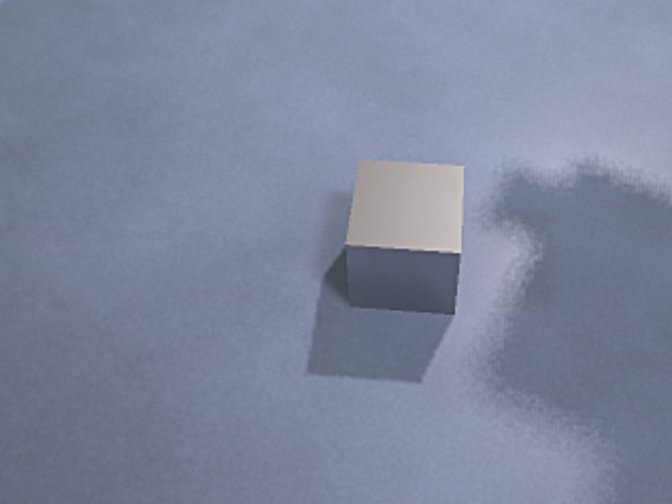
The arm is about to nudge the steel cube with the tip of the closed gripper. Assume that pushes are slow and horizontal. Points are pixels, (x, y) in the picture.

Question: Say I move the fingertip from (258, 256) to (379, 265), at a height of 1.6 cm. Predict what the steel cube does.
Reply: It slides, and turns counterclockwise by about 35° (seen from above).
